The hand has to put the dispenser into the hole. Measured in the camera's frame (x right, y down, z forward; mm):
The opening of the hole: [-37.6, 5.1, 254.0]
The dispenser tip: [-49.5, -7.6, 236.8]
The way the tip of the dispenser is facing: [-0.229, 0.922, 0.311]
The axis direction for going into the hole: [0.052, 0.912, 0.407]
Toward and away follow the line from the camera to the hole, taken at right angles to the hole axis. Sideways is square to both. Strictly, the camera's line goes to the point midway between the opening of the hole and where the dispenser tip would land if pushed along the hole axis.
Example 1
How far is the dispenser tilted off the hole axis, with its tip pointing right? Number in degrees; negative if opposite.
-17
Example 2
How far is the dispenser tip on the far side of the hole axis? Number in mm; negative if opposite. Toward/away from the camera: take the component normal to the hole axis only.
-7.9
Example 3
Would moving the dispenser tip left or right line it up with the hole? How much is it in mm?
Right, 12.9 mm
